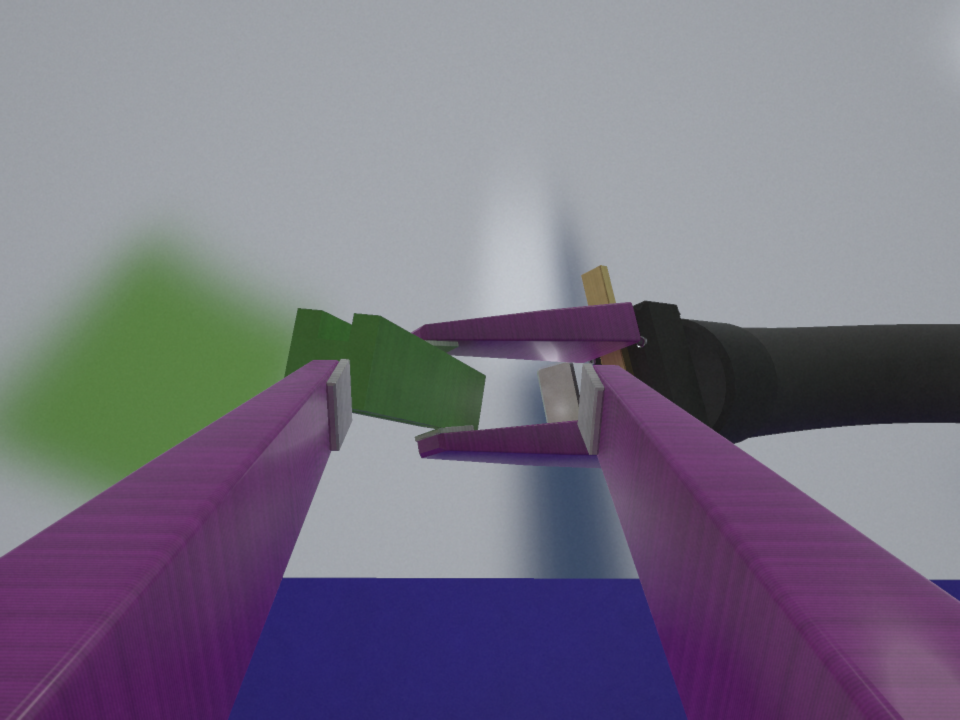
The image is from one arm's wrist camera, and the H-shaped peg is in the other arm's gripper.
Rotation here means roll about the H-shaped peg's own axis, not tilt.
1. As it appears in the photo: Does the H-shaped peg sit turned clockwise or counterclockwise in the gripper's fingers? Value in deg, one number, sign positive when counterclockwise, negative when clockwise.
-20
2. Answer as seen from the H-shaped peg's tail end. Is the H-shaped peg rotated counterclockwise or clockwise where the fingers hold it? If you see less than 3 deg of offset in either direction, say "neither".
counterclockwise
